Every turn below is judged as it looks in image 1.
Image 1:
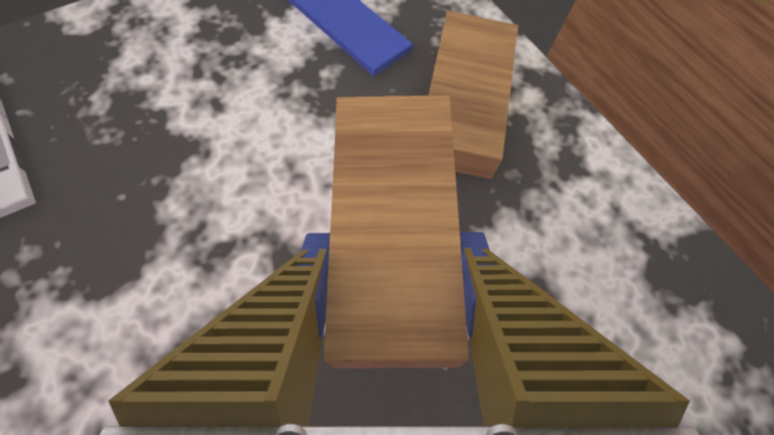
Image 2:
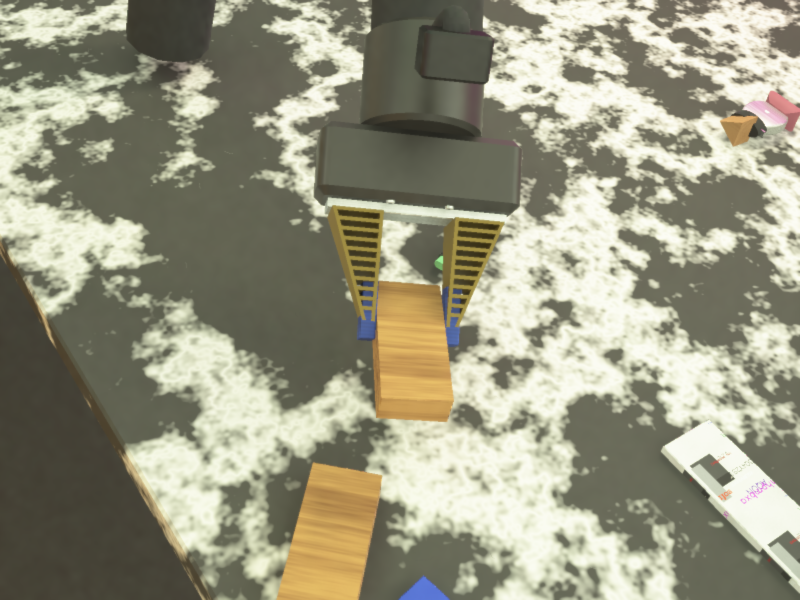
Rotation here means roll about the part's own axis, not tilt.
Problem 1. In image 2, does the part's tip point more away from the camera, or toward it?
Toward

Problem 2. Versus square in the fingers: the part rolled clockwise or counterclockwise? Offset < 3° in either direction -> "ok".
ok

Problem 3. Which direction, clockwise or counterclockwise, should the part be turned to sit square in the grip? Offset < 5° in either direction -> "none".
none
